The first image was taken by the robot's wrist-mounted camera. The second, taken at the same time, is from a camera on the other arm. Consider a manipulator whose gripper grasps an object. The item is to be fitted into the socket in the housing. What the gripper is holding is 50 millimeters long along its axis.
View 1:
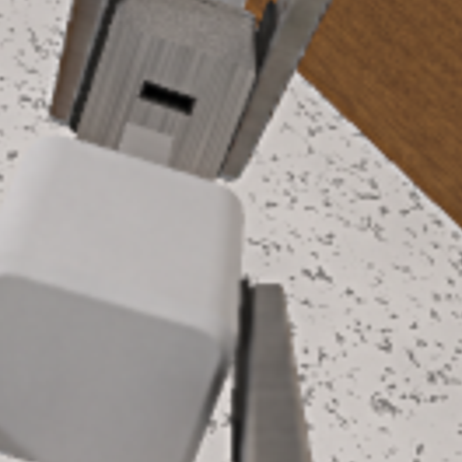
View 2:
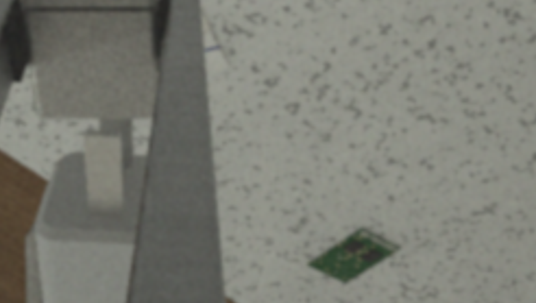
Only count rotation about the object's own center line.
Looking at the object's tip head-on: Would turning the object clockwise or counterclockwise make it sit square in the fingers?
clockwise
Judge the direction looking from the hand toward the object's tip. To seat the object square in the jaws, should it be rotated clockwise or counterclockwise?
counterclockwise
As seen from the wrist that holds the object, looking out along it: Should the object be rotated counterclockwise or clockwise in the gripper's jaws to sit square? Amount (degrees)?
counterclockwise, 20°
